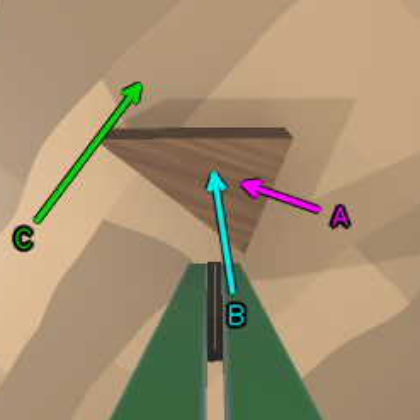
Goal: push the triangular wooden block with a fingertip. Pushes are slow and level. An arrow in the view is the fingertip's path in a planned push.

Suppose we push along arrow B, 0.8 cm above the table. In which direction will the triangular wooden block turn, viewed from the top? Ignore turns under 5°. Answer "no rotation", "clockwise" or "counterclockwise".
counterclockwise
